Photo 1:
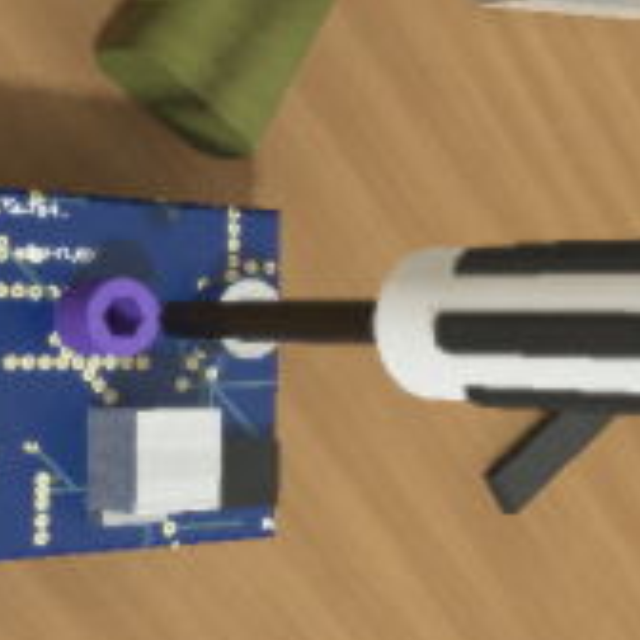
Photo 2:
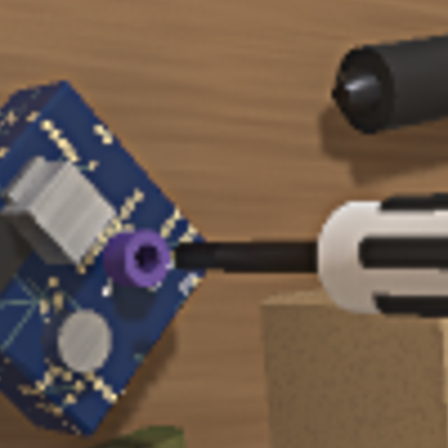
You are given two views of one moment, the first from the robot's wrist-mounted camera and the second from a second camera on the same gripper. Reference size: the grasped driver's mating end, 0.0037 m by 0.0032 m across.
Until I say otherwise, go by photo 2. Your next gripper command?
It's lined up and straight, so slide it straight in.

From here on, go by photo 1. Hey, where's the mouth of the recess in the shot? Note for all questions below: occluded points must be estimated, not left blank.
(123, 317)

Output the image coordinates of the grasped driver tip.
(174, 319)

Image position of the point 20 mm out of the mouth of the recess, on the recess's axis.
(260, 318)

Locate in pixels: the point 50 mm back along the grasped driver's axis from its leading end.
(587, 325)

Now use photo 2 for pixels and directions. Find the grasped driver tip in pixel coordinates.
(181, 256)

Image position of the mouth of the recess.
(147, 258)

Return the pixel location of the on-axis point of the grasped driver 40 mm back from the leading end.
(399, 257)

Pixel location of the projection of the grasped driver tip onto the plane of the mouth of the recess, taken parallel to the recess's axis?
(147, 257)

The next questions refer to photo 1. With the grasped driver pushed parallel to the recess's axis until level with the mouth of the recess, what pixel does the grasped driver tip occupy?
(122, 319)

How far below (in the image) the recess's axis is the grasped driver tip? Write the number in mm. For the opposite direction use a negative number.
+0.2

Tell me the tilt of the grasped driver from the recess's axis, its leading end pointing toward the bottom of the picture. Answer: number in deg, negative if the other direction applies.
0
